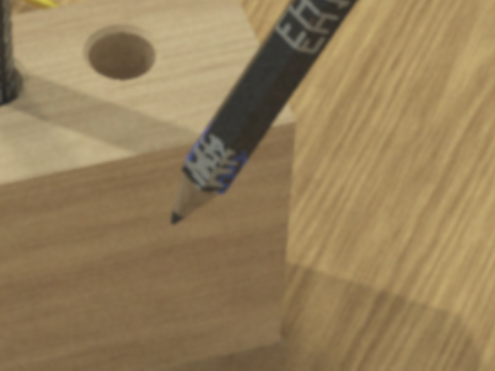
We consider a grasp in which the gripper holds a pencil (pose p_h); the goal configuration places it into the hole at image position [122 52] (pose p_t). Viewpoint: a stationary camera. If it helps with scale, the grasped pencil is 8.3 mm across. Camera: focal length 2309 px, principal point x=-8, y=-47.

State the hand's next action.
Tilt the pencil's back end 26° left and 7° closer to the camera, pivoting on its leading end. Shift the pencil 8 mm left and 37 mm farther from the camera. Then slide it straight in.
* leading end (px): x=172, y=222
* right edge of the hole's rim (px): x=156, y=52
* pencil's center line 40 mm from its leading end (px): x=301, y=33
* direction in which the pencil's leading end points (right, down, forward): [-0.40, 0.72, 0.56]
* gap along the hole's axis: 2 mm
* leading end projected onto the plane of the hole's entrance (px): x=172, y=229
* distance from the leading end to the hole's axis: 38 mm
